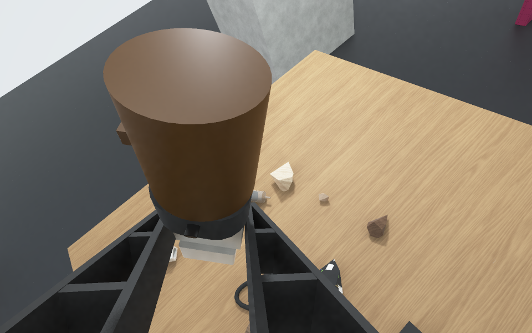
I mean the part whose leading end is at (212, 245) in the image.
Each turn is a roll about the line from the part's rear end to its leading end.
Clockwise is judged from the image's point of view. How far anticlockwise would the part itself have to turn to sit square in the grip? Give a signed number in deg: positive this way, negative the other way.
10
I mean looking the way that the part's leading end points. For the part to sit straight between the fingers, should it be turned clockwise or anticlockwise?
anticlockwise
